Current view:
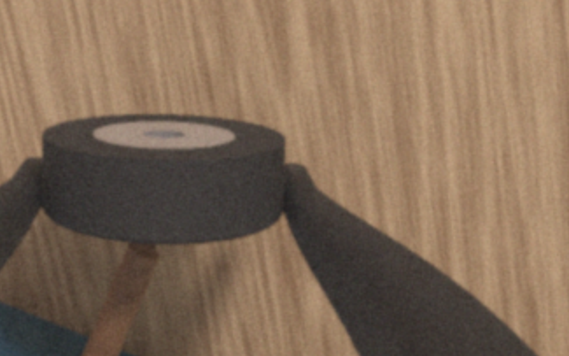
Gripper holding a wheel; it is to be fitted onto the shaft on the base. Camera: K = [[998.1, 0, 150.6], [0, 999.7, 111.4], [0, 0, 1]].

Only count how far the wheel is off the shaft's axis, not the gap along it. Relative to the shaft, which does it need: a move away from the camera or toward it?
away
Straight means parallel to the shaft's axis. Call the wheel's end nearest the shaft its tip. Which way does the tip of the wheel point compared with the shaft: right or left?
Right
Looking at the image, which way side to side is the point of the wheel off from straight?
Right
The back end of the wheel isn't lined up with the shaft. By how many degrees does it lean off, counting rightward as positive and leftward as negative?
-20.9°
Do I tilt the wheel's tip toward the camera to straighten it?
No.
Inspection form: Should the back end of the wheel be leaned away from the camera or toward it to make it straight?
The back end should be leaned 3.5° toward the camera.
